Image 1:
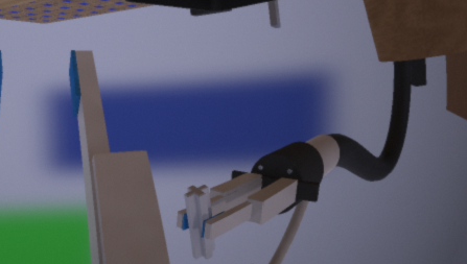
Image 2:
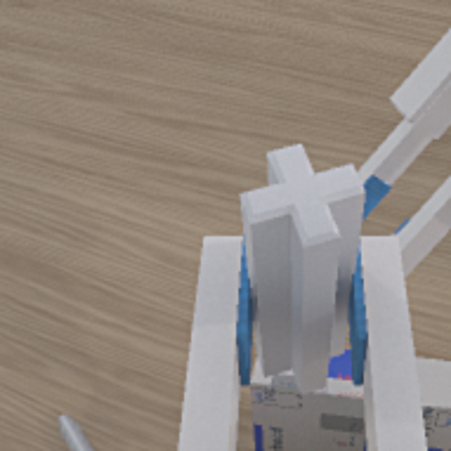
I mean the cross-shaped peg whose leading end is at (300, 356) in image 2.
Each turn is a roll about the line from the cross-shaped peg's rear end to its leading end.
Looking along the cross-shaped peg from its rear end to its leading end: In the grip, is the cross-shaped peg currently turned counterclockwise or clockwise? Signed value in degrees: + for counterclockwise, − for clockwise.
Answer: +18
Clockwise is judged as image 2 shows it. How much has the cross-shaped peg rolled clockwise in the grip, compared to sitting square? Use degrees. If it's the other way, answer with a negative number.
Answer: -18
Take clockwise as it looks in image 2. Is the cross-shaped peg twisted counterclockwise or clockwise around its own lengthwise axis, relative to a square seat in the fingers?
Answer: Counterclockwise
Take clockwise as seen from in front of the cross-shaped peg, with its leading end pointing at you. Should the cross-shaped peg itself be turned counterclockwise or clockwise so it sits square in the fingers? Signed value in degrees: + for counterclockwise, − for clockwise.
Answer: +18
